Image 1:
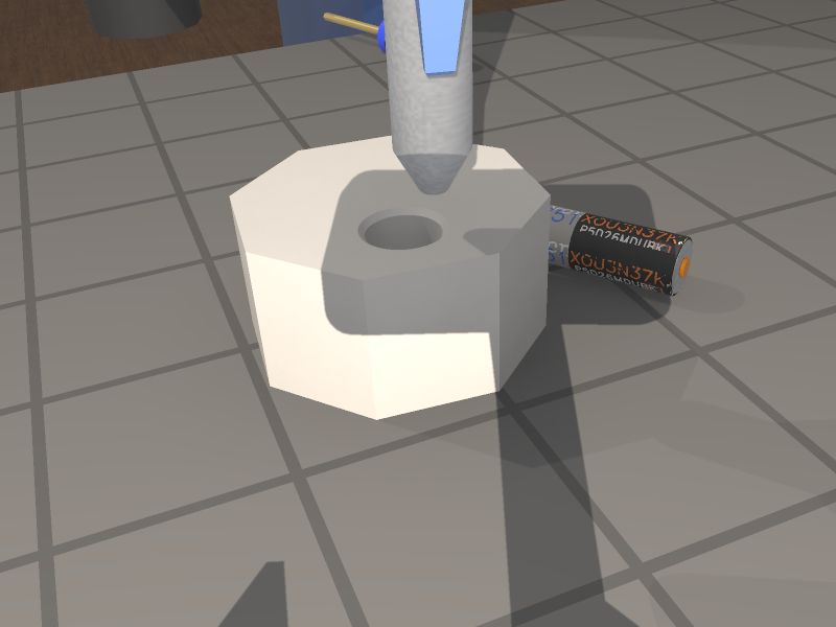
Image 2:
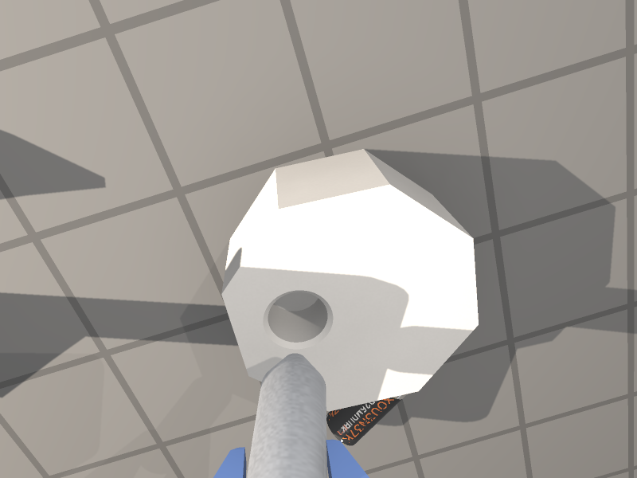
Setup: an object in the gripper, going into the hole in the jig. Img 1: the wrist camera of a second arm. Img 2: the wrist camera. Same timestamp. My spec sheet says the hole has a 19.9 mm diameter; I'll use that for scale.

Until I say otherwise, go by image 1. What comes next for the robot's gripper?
Swing the object's rear end 5.9° further from the camera, pivoting on its tip. Move the object 8.2 mm to the left and 1.2 mm further from the camera. Then slide it straight in.
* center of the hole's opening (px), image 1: [403, 227]
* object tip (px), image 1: [433, 186]
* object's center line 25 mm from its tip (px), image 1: [430, 91]
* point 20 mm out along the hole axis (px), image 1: [398, 153]
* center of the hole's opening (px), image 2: [298, 320]
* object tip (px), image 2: [295, 362]
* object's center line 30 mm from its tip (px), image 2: [289, 438]
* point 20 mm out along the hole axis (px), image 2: [302, 359]
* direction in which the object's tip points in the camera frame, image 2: [0.00, -0.42, 0.91]
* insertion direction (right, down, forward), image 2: [-0.10, -0.42, 0.90]
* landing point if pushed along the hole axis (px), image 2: [293, 341]
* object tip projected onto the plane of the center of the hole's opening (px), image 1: [435, 227]
